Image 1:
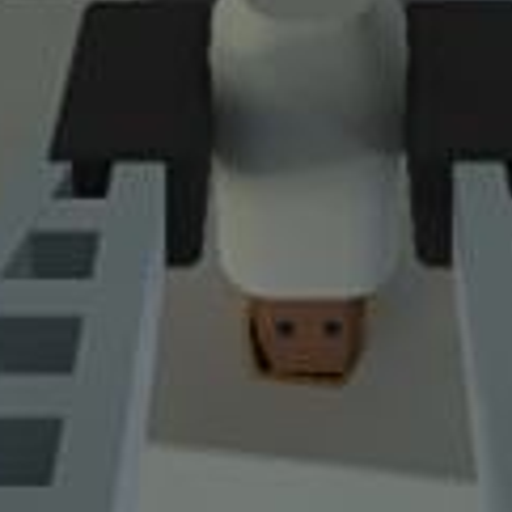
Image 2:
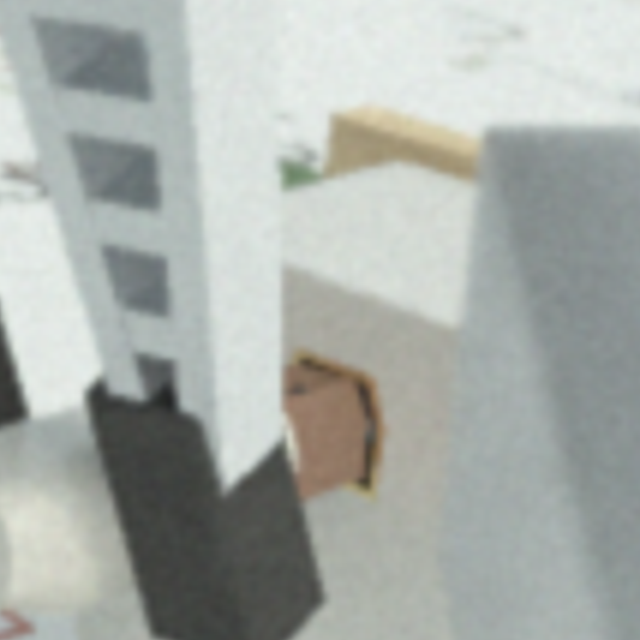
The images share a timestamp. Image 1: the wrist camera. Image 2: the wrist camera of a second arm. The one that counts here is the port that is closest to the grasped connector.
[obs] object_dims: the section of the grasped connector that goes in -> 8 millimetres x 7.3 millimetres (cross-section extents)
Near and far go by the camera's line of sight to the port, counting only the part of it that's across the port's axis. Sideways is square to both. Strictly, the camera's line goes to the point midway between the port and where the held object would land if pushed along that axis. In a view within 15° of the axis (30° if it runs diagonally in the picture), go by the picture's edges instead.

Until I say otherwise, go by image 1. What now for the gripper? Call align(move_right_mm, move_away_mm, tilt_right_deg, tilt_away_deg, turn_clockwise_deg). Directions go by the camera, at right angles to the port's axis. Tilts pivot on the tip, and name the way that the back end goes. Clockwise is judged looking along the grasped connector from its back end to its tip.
align(-0.3, 0.2, -1, 0, 8)
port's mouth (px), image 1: [305, 327]
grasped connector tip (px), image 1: [308, 328]
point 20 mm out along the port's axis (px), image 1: [302, 164]
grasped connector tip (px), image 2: [324, 417]
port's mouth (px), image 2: [328, 420]
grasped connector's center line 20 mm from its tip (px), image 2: [154, 477]
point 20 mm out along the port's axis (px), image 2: [161, 482]
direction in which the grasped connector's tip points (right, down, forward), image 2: [0.69, -0.09, 0.72]
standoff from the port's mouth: 0.2 mm
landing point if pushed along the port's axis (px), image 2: [325, 416]
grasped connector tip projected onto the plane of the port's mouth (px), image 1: [308, 329]
